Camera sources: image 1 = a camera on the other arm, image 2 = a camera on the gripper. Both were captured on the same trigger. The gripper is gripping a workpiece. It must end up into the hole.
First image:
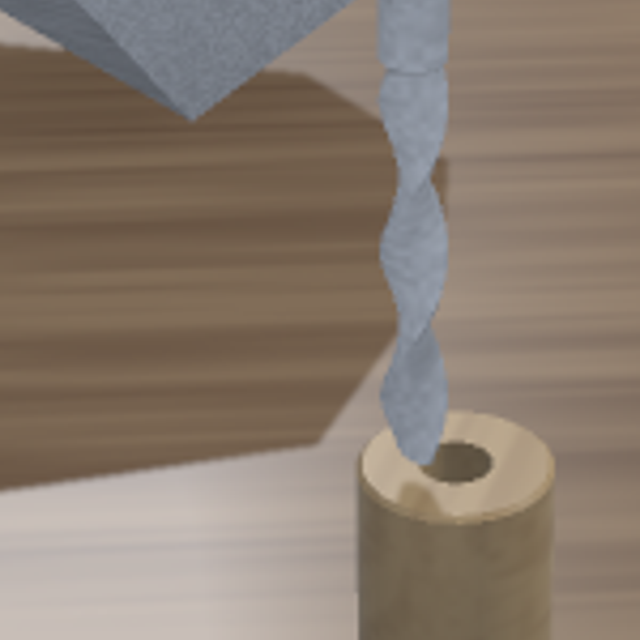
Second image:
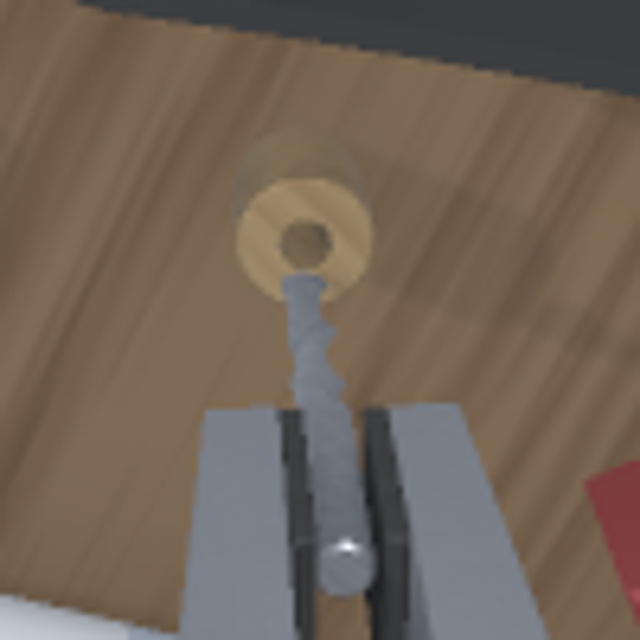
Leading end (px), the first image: x=414, y=448
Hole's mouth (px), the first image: x=455, y=462
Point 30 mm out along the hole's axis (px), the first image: x=456, y=70
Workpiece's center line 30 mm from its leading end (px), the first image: x=413, y=52
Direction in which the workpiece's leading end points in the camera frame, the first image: [-0.06, 0.84, 0.54]
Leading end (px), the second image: x=304, y=282
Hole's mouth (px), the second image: x=305, y=244
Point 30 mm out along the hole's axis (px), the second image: x=324, y=377
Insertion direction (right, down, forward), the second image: [0.03, -0.49, 0.87]
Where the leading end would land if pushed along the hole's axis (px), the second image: x=303, y=274
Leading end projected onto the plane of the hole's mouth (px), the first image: x=414, y=474
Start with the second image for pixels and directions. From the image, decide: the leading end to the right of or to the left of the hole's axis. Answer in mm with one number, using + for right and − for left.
-0.6
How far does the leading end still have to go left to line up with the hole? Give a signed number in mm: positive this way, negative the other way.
-0.6
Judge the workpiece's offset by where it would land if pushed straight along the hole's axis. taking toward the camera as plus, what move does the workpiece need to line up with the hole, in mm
+3.0 mm
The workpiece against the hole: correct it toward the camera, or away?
toward the camera
